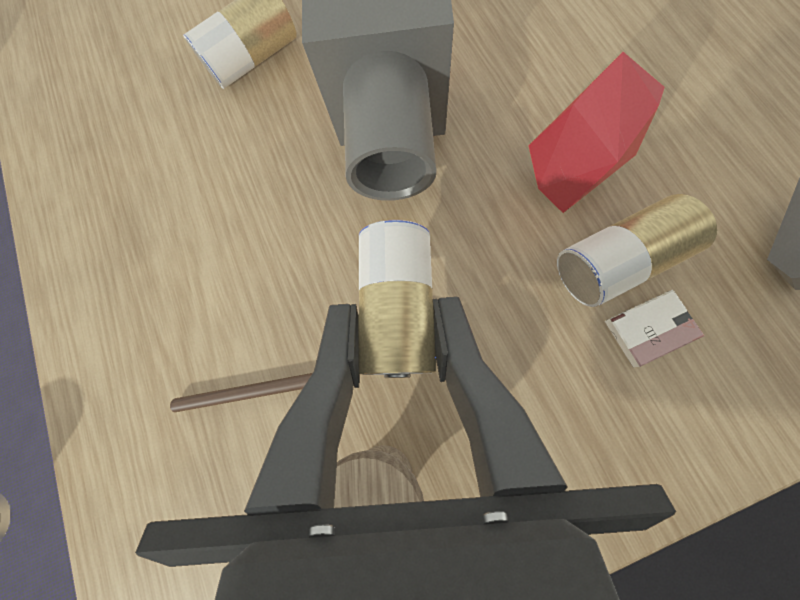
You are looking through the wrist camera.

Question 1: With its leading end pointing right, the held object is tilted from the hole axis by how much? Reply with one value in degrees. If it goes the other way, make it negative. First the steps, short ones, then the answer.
Leading end at [394, 235]
50 mm back along its center line: [397, 374]
If it were straight, that would be at [403, 373]
The difference has a component of 5.8 px left
At about 2.98 px/mm, that's 5.8 / 2.98 = 1.9 mm
Its tail end leans asin(1.9 / 50) = 2° that way, so its leading end points right
=> 2

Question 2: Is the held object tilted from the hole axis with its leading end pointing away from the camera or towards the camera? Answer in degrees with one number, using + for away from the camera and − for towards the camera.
0

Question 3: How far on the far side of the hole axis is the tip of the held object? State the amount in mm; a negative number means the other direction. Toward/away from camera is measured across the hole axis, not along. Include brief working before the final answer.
Leading end at [394, 235], hole at [391, 177]
Gap along the axis ≈ 25.6 mm
Pushed straight in, it lands at [390, 173]
Its miss has a component of 3.5 px towards the camera
Scale that way ≈ 1.5 px/mm
Offset = 3.5 / 1.5 = 2.3 mm
=> -2.3

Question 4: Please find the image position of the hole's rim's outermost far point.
[392, 195]

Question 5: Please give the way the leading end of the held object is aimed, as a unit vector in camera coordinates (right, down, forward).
[-0.02, -0.97, 0.23]

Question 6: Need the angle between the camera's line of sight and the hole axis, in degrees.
57 deg

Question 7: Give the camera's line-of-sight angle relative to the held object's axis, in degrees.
66 deg

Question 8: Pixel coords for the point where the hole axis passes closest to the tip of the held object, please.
[395, 237]

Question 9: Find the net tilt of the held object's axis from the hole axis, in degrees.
2 deg
